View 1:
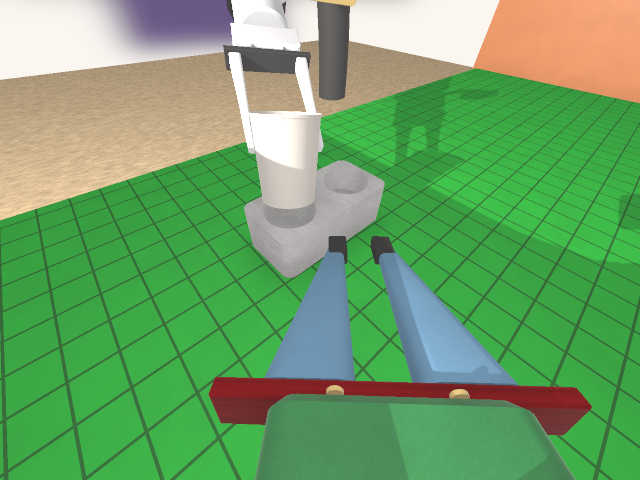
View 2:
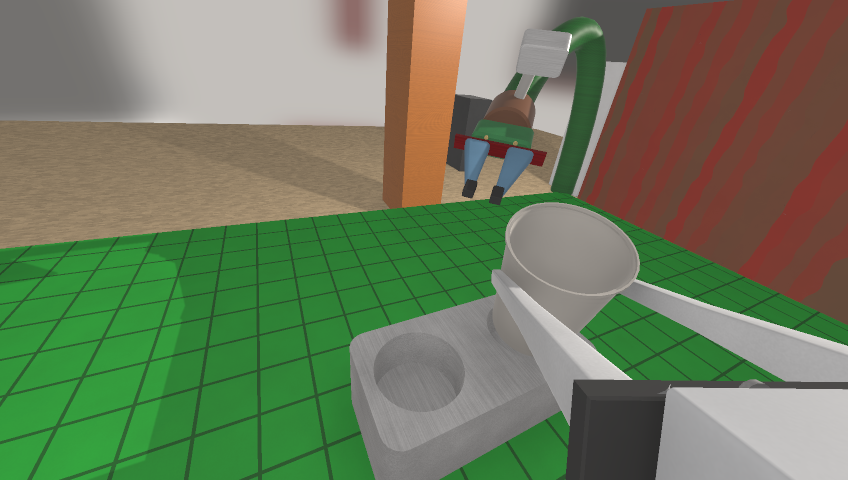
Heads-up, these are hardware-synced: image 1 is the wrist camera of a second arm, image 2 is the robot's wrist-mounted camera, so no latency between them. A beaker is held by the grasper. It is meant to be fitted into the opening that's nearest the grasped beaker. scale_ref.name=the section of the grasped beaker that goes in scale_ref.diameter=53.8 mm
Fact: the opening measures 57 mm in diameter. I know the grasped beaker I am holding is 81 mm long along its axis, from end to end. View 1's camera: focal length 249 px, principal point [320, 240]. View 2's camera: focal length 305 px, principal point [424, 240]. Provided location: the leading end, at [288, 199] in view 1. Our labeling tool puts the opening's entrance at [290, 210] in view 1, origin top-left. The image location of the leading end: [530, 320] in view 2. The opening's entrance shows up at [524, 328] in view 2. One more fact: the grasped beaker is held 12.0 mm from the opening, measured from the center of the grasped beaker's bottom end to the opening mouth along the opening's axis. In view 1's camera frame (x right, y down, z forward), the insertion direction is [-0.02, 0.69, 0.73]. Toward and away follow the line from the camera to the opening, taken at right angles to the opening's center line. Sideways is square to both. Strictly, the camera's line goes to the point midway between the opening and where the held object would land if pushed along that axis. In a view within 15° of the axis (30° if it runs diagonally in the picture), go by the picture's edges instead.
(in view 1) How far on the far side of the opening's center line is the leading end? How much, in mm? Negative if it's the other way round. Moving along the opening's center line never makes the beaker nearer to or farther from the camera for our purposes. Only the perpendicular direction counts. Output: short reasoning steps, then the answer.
View 1: leading end at [288, 199], opening at [290, 210]
View 2: leading end at [530, 320], opening at [524, 328]
Let g be the gap along the axis, d the offset away from view 1's camera, and s the offset to the right in view 1
s ≈ -0.3 mm
In view 1 it looks 11.8 mm out along the axis: 0.77 g + 0.64 d = 11.8
In view 2 it looks 6.7 mm out along the axis: 0.76 g - 0.61 d - 0.23 s = 6.7
Solving: g = 12.0 mm, d = 4.0 mm
Final answer: 4.0
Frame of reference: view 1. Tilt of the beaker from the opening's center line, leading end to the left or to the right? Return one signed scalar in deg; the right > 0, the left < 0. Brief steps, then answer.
Leading end at [288, 199]
50 mm back along its center line: [287, 149]
If it were straight, that would be at [285, 155]
The difference has a component of 2.3 px to the right
At about 1.07 px/mm, that's 2.3 / 1.07 = 2.1 mm
Its top leans asin(2.1 / 50) = 2° that way, so its leading end points to the left
Final answer: -2
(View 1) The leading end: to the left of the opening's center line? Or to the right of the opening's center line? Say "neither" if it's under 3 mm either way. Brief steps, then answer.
Leading end at [288, 199], opening at [290, 210]
Gap along the axis ≈ 12.0 mm
Pushed straight in, it lands at [289, 207]
Its miss has a component of 0.3 px to the left
Scale that way ≈ 0.92 px/mm
Offset = 0.3 / 0.92 = 0.3 mm
Final answer: neither
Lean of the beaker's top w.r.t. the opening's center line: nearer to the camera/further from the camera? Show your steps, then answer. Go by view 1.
If it were straight, the beaker would be seen about 53° from end-on
It's seen about 70° from end-on
Its top leans 70 - 53 = 17° further from the camera, so its leading end points nearer to the camera
Final answer: further
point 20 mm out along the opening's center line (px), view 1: [288, 195]
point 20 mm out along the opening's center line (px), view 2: [531, 308]
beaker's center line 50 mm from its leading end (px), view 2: [551, 278]
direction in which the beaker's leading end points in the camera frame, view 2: [0.00, 0.69, 0.72]
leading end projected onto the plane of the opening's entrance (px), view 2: [525, 332]
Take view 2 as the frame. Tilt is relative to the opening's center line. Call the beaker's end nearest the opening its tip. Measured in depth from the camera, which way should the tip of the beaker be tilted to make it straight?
Toward the camera
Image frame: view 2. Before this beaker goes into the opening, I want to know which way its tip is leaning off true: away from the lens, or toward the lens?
Away from the lens
